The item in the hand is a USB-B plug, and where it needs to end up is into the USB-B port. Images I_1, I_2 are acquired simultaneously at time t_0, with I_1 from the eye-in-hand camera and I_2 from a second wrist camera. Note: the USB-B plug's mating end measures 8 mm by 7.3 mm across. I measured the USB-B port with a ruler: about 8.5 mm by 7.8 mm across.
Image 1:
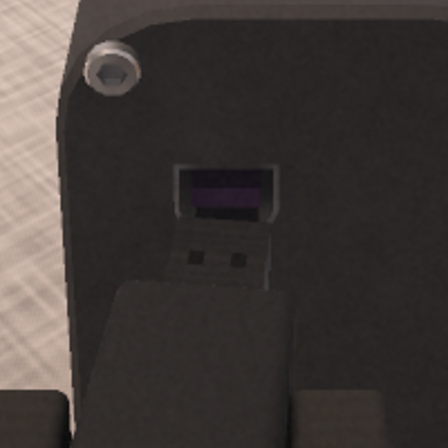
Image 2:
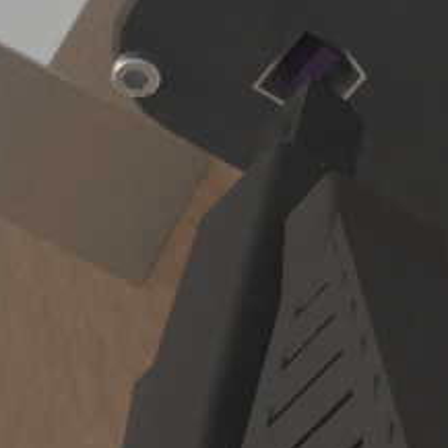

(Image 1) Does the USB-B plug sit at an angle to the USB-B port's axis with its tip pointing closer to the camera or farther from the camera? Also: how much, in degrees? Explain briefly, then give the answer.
If it were straight, the USB-B plug would be seen about 42° from end-on
It's seen about 36° from end-on
Its back end leans 42 - 36 = 6° closer to the camera, so its tip points farther from the camera
Answer: Farther, 6°
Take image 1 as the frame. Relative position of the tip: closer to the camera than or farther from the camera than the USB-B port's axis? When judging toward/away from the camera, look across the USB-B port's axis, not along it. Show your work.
Image 1: tip at (225,254), USB-B port at (226,203)
Image 2: tip at (318,118), USB-B port at (313,77)
Let g be the gap along the axis, d the offset away from image 1's camera, and s the offset to the right in image 1
s ≈ 0.0 mm
In image 1 it looks 4.2 mm out along the axis: 0.64 g + 0.77 d = 4.2
In image 2 it looks 0.6 mm across the axis (right is positive): 0.82 d + 0.57 s = 0.6
Solving: g = 5.7 mm, d = 0.7 mm
Answer: Farther
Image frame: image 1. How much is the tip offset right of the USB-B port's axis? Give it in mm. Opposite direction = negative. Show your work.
Tip at (225,254), USB-B port at (226,203)
Gap along the axis ≈ 5.7 mm
Pushed straight in, it lands at (226,210)
Its miss has a component of 0.1 px right
Scale that way ≈ 11.0 px/mm
Offset = 0.1 / 11.0 = 0.0 mm
Answer: 0.0
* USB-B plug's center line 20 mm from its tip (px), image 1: (192,425)
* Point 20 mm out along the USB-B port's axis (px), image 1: (223,379)
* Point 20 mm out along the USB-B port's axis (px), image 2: (308,230)
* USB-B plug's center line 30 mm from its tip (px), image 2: (251,404)
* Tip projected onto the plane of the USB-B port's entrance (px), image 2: (319,80)
